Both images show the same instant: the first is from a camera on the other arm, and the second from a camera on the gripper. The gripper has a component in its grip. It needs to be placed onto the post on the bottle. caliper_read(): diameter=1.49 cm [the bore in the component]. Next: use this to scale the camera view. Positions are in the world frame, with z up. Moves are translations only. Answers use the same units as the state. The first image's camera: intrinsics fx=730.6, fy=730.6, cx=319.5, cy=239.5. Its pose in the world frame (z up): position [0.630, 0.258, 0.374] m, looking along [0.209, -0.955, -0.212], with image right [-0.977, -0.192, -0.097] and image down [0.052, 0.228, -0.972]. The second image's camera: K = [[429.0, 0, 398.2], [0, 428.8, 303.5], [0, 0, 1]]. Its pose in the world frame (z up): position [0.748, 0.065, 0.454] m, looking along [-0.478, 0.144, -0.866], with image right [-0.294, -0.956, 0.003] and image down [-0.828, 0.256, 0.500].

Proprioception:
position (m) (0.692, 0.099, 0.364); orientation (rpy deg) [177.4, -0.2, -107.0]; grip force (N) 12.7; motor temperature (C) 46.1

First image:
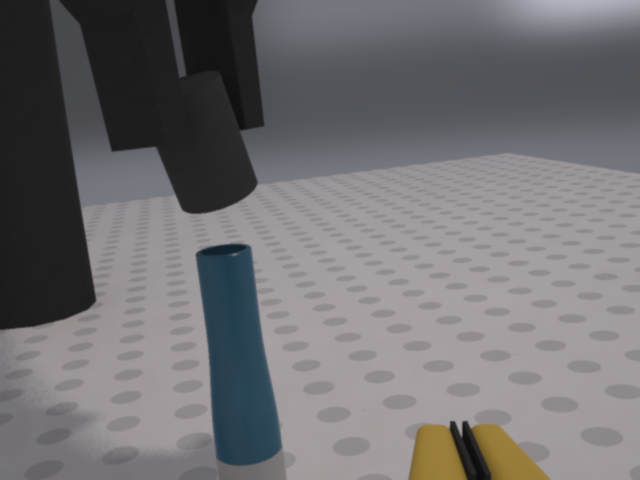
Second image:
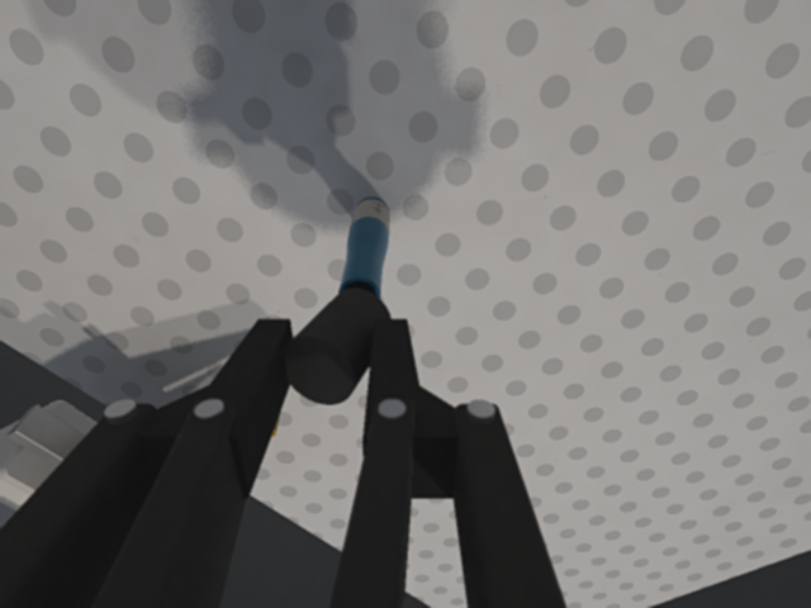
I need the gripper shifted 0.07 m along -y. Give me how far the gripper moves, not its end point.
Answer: (0.000, -0.070, 0.000)
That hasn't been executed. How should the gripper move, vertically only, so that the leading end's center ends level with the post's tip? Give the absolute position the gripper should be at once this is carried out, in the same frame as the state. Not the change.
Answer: (0.692, 0.099, 0.351)
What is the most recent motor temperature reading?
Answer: 46.1 C
